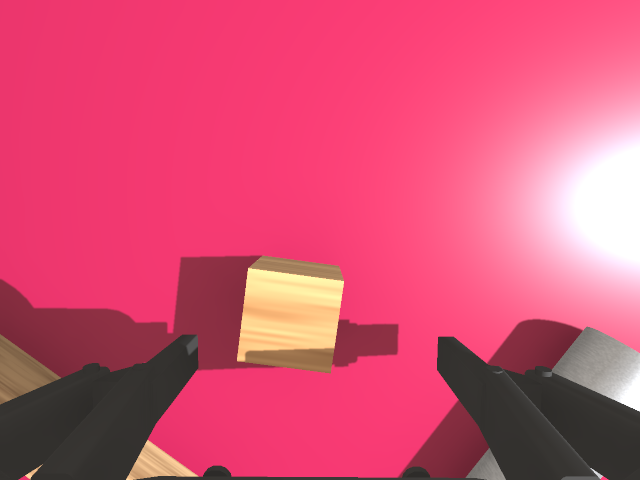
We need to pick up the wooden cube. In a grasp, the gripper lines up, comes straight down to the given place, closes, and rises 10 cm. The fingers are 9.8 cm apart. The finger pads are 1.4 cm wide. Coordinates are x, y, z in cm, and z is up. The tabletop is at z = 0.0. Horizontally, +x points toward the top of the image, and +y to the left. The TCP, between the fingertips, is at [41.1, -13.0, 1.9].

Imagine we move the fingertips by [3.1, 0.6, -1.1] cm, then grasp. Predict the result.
It's held firmly, and lifts cleanly.

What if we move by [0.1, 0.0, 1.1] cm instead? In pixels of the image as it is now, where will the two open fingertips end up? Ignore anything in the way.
[188, 361] and [446, 363]

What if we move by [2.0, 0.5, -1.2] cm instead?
[194, 296] and [418, 298]

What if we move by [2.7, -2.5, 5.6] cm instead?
[222, 334] and [608, 337]

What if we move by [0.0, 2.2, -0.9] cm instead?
[154, 343] and [381, 345]
